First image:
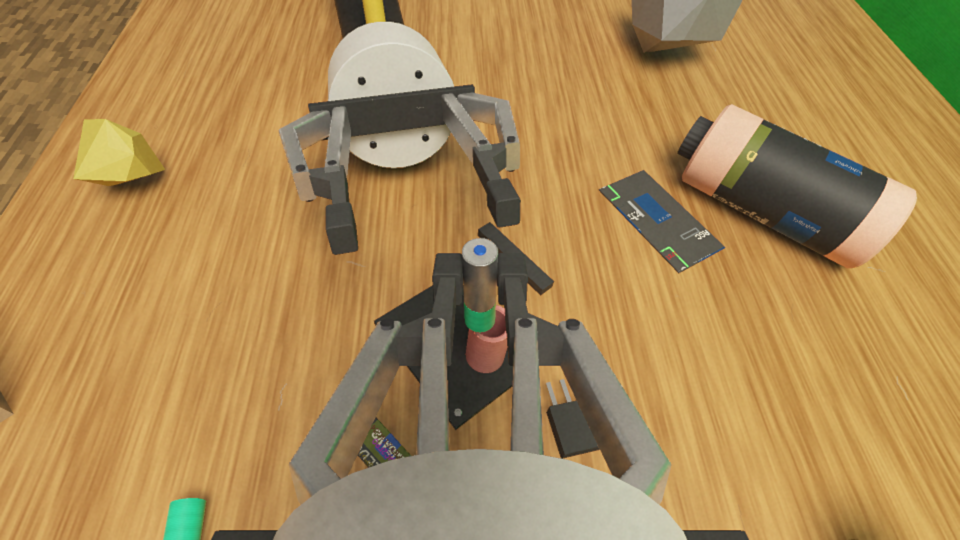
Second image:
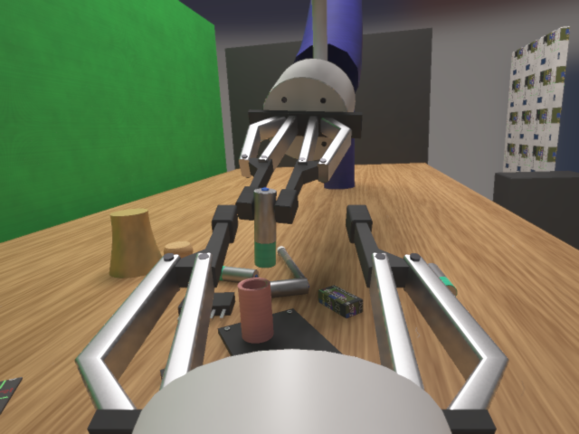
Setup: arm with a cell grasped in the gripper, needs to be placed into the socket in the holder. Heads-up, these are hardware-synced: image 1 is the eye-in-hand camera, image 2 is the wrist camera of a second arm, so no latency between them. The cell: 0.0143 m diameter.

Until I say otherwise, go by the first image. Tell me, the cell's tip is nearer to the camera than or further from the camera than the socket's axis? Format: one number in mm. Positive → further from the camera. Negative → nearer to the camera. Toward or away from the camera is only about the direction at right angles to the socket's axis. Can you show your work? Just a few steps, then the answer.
The first image: bottom at (479, 319), socket at (491, 322)
The second image: bottom at (265, 264), socket at (253, 283)
Let g be the gap along the axis, d the offset away from the first image's camera, and s the offset to the right in the first image
s ≈ -5.9 mm
In the first image it looks 0.1 mm out along the axis: 0.49 g + 0.87 d + 0.02 s = 0.1
In the second image it looks 12.0 mm out along the axis: 0.92 g - 0.33 d + 0.2 s = 12.0
Solving: g = 12.0 mm, d = -6.5 mm
=> -6.5
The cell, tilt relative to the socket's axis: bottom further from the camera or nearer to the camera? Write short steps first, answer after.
Bottom at (479, 319)
50 mm back along its center line: (479, 251)
If it were straight, that would be at (490, 256)
The difference has a component of 3.6 px further from the camera
At about 2.05 px/mm, that's 3.6 / 2.05 = 1.8 mm
Its top leans asin(1.8 / 50) = 2° that way, so its bottom points nearer to the camera
=> Nearer
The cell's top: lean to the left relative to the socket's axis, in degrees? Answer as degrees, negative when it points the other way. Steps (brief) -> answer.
Bottom at (479, 319)
50 mm back along its center line: (479, 251)
If it were straight, that would be at (490, 256)
The difference has a component of 11.6 px to the left
At about 2.56 px/mm, that's 11.6 / 2.56 = 4.5 mm
Its top leans asin(4.5 / 50) = 5° that way, so its bottom points to the right
=> 5
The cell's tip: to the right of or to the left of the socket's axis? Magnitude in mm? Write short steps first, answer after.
Bottom at (479, 319), socket at (491, 322)
Gap along the axis ≈ 12.0 mm
Pushed straight in, it lands at (477, 331)
Its miss has a component of 12.0 px to the left
Scale that way ≈ 2.03 px/mm
Offset = 12.0 / 2.03 = 5.9 mm
=> 5.9 mm left
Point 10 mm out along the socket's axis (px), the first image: (494, 312)
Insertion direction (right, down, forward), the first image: [-0.08, 0.57, 0.82]
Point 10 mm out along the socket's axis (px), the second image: (252, 269)
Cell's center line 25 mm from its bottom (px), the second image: (265, 228)
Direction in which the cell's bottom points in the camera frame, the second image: [-0.02, 0.96, 0.29]
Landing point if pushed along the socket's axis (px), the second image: (266, 280)
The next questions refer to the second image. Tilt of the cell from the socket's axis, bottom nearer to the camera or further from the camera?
Further
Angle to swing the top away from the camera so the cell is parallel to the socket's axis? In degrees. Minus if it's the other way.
4
